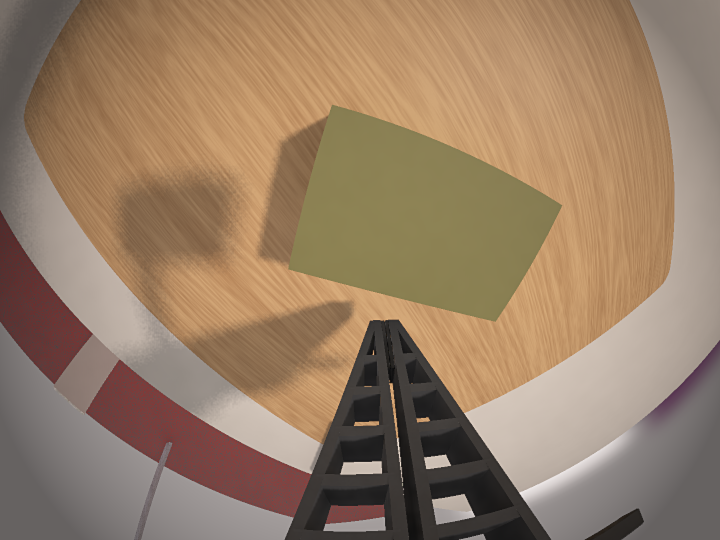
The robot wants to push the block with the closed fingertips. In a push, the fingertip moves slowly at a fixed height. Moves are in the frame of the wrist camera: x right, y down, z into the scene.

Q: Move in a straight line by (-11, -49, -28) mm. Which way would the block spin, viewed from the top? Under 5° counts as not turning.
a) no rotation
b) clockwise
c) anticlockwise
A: b
